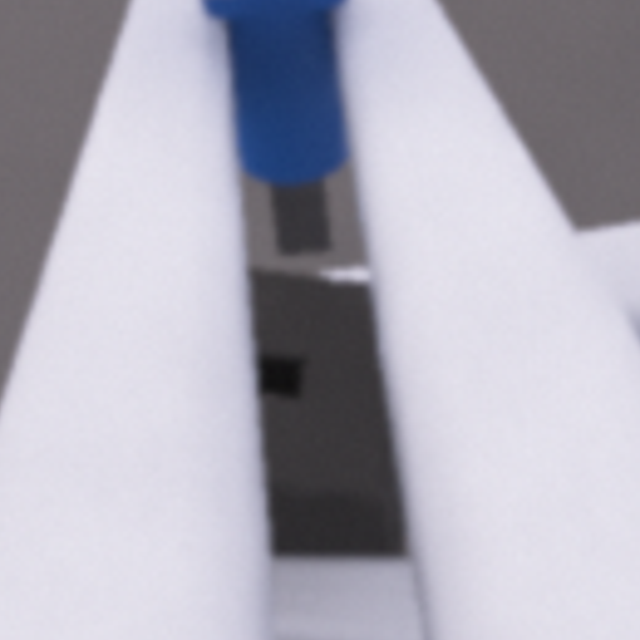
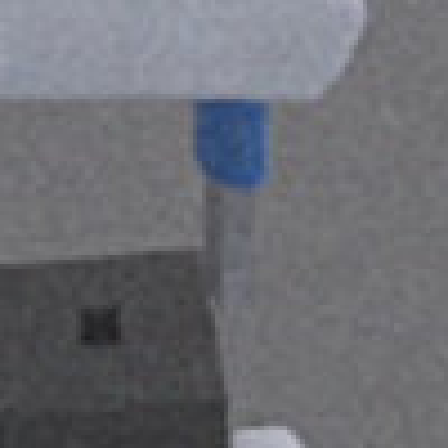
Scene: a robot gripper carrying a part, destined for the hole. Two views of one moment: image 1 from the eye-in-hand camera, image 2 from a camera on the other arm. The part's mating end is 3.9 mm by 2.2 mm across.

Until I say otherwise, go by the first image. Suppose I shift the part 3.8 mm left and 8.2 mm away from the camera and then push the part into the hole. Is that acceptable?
Not yet. That move goes the wrong way. Swing the part's rear end 3° towards the camera, pivoting on its tip. Roll it 13° clockwise, as seen from its rear end. Shift the part 3.8 mm left and 8.2 mm towards the camera. Then slide it straight in.
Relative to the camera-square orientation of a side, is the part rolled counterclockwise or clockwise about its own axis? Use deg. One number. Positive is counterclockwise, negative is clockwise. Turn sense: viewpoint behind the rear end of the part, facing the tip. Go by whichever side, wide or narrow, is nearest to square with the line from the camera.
0
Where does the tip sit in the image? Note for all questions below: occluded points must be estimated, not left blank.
(303, 241)
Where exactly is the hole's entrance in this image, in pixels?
(270, 374)
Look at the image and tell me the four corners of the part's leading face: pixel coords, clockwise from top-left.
(275, 230), (328, 224), (332, 252), (278, 257)
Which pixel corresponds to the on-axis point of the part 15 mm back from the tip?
(290, 123)
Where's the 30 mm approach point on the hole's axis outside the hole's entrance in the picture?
(231, 154)
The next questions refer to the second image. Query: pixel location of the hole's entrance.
(100, 325)
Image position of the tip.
(227, 294)
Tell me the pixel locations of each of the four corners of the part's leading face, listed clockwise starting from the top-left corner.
(203, 281), (233, 275), (252, 307), (221, 313)
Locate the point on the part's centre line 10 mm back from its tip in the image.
(229, 172)
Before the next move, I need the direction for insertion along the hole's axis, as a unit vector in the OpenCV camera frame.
[0.11, 0.85, 0.52]
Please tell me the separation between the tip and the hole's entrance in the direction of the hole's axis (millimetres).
2.8
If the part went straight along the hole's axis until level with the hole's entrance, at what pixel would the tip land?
(229, 327)
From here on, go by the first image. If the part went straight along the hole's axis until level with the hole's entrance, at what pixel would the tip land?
(306, 260)
